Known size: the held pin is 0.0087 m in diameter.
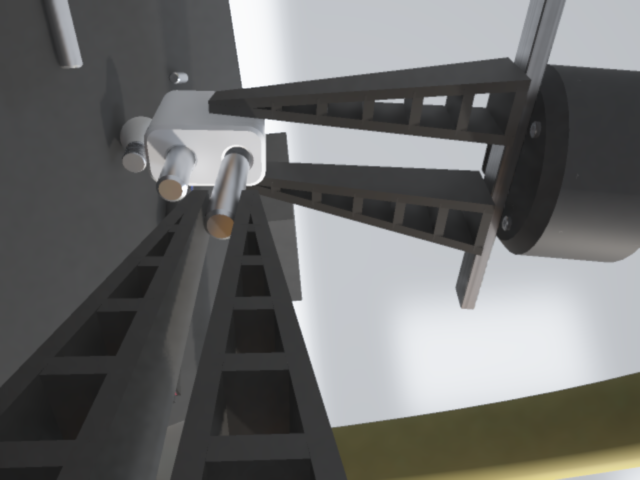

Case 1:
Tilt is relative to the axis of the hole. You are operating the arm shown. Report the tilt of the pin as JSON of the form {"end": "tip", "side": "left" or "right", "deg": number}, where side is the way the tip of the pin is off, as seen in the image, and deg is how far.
{"end": "tip", "side": "right", "deg": 3}
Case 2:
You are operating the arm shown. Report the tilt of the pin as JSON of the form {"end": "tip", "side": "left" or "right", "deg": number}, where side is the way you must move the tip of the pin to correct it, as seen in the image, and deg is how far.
{"end": "tip", "side": "left", "deg": 3}
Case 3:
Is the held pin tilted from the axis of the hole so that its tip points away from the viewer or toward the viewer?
Away
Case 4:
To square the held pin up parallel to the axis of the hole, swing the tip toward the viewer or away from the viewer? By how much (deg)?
2° toward
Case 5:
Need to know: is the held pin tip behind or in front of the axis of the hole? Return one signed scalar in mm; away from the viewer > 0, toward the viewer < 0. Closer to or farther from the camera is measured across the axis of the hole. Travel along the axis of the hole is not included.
-2.8
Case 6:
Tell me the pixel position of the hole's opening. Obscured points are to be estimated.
(237, 160)
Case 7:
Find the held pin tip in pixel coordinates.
(235, 165)
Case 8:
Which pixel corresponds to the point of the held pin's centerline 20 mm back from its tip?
(228, 193)
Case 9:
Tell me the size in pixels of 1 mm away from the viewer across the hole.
2.8
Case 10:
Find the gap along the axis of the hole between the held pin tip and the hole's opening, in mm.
10.2
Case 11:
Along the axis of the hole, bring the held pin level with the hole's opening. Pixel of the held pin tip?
(236, 152)
